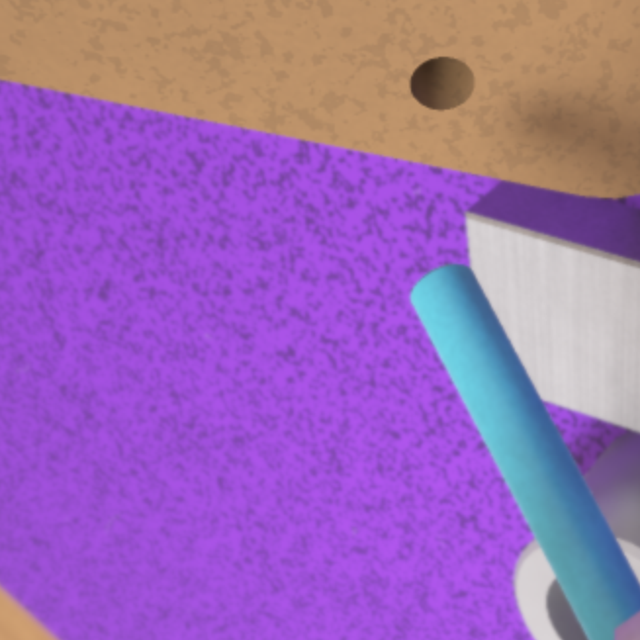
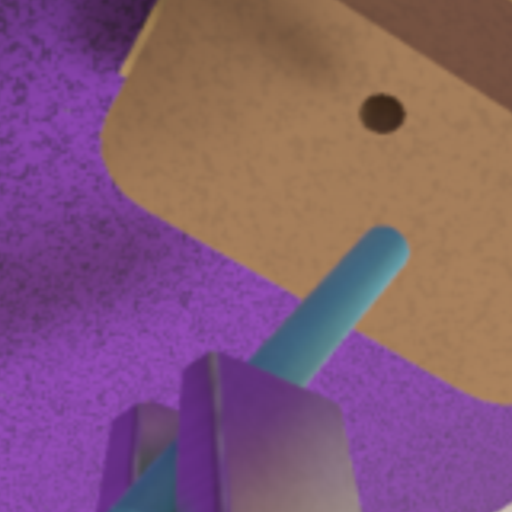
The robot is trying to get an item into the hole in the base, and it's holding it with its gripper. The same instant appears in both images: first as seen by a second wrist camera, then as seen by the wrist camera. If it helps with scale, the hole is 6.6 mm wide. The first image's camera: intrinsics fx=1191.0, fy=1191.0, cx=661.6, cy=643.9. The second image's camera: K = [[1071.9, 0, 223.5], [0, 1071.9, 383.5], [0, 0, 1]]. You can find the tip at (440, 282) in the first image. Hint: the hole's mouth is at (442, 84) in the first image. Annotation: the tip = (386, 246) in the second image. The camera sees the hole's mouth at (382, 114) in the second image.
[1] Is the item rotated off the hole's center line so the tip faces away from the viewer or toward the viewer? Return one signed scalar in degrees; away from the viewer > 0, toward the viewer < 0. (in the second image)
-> +10.1
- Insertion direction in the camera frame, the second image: [0.23, -0.71, 0.66]
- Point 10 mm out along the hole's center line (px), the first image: (459, 159)
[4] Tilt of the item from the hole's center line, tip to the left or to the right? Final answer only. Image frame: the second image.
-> Right
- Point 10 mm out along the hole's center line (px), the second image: (372, 154)
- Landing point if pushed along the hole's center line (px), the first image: (397, 73)
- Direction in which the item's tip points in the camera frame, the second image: [0.47, -0.50, 0.73]
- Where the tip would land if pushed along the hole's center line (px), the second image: (409, 131)
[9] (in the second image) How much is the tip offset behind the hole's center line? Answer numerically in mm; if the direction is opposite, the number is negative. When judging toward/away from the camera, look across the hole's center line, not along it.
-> +1.9
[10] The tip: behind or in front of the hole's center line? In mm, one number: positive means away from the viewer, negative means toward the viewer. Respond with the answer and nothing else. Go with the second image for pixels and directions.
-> +1.9
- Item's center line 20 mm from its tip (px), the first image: (539, 469)
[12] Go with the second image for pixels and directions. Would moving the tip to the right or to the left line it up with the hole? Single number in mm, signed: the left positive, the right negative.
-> +4.3
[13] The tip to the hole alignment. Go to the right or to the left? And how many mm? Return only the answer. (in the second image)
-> Left, 4.3 mm
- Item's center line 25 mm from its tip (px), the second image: (303, 342)
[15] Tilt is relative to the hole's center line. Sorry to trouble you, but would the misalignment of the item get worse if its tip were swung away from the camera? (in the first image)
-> No
